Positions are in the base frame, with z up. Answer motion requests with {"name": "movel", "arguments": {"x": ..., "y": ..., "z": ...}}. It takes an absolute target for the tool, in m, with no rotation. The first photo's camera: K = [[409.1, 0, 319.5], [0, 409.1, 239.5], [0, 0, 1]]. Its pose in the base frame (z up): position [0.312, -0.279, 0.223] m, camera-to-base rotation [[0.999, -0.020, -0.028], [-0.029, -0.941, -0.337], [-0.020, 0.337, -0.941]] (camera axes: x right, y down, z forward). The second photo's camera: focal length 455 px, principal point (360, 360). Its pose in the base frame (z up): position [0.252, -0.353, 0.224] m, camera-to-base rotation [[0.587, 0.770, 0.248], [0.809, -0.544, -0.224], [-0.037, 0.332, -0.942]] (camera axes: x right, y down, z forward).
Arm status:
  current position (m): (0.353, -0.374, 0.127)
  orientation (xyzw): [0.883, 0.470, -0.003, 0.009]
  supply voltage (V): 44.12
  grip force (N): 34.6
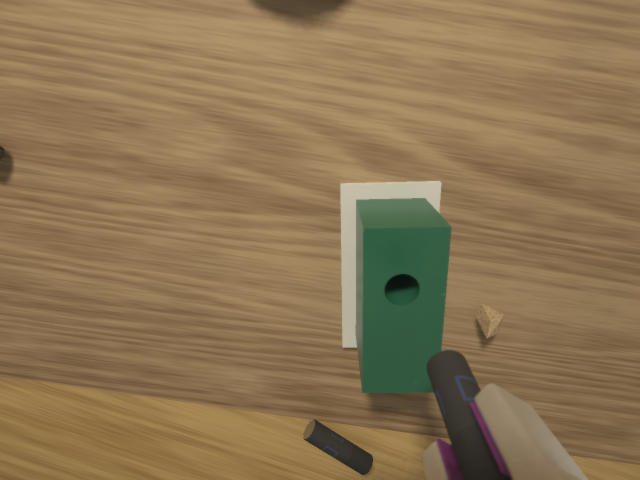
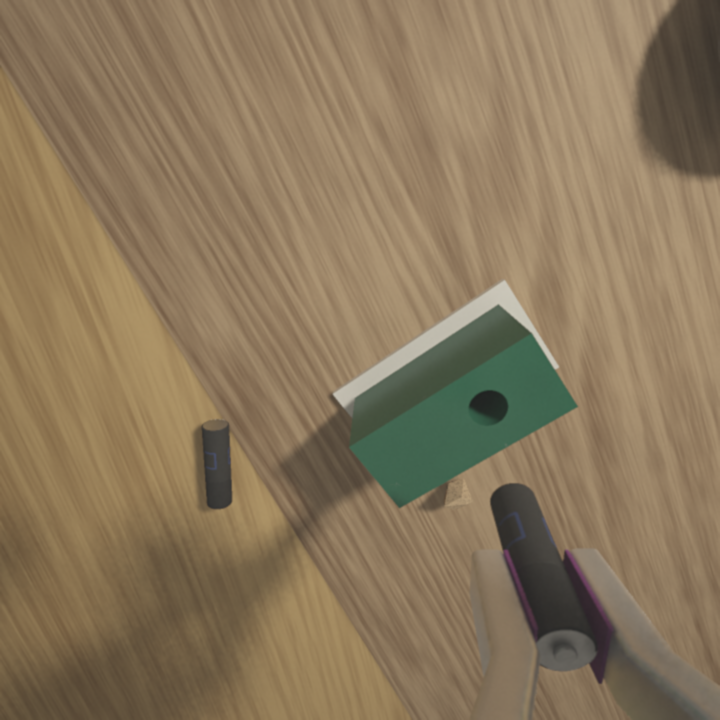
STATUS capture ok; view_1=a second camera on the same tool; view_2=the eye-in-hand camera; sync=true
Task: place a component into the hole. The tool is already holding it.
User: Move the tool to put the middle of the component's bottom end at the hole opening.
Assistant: {"name": "movel", "arguments": {"x": 0.344, "y": -0.366, "z": 0.083}}
